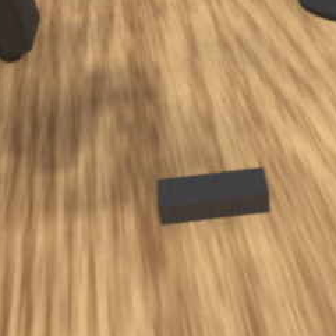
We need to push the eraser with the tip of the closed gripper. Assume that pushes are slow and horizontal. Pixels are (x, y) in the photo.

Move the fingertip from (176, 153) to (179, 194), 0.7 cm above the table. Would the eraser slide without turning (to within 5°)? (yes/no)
no
